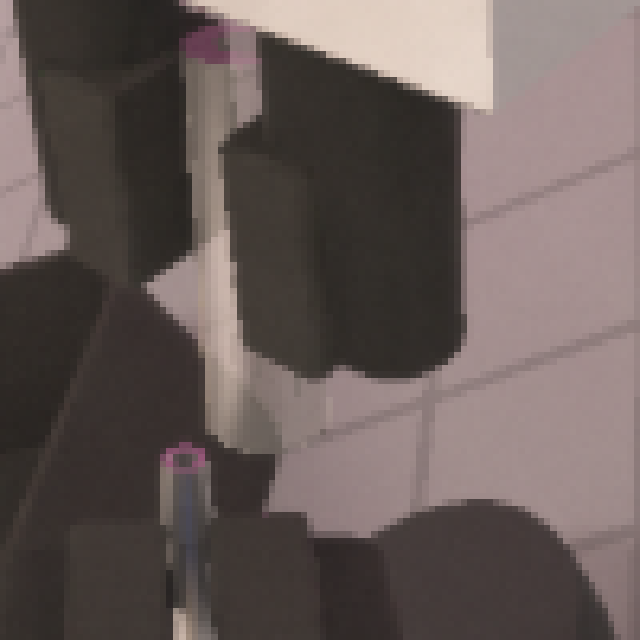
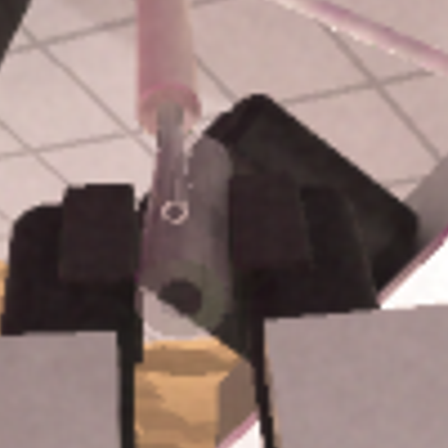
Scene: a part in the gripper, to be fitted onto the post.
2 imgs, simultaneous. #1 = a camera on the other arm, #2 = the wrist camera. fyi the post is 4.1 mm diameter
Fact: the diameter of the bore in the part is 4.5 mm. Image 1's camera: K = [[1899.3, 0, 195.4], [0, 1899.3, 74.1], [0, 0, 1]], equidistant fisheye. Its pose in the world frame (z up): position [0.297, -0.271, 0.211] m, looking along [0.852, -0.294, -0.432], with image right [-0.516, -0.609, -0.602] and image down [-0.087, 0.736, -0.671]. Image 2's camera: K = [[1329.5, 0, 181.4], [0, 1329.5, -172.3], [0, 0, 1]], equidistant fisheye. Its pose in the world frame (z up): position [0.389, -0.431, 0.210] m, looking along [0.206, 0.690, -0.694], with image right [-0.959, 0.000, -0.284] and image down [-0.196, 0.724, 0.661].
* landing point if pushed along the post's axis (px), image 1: [268, 432]
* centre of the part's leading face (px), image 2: [192, 166]
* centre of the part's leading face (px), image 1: [268, 424]
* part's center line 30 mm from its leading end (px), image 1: [248, 51]
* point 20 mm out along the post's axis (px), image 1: [172, 227]
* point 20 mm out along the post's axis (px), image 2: [180, 302]
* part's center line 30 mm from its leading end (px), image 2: [180, 295]
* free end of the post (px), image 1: [184, 458]

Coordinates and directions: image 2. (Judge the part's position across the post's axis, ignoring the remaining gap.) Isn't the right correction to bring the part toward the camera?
No

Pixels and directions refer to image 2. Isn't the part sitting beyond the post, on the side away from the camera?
No
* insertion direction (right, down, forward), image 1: [0.04, 0.90, 0.44]
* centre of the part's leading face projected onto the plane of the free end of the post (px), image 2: [192, 163]

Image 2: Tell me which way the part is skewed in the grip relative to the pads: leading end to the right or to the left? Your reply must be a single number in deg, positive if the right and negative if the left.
4
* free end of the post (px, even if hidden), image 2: [174, 212]

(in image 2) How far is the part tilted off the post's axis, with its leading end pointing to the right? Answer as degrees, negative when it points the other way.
4
